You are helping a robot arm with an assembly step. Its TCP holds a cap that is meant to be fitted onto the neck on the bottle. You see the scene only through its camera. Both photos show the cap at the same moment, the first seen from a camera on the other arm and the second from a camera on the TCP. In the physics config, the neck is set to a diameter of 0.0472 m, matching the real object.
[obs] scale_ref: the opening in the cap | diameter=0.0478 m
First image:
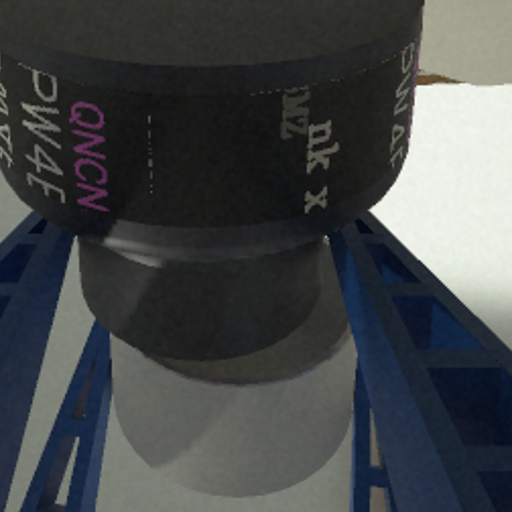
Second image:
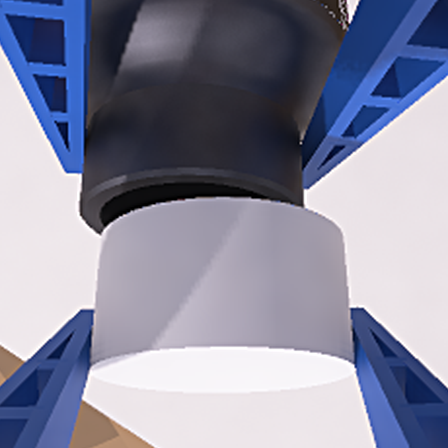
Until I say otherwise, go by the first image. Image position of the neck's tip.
[201, 269]
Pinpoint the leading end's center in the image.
[234, 281]
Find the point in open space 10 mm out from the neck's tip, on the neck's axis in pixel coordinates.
[201, 309]
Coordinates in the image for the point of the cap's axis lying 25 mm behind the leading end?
[232, 376]
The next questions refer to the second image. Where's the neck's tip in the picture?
[192, 220]
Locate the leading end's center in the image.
[222, 243]
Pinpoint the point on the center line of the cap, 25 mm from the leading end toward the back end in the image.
[222, 367]
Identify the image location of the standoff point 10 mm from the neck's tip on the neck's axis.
[191, 266]
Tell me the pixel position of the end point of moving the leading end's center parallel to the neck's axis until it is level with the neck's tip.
[222, 224]
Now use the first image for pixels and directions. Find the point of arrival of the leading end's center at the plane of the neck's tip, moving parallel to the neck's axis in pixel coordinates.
[234, 263]
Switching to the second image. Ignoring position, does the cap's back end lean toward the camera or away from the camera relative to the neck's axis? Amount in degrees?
0°
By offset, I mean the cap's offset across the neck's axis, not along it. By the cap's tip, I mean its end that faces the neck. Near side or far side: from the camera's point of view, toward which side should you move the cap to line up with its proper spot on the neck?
Near side
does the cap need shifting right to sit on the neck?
no
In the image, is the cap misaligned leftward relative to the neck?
No
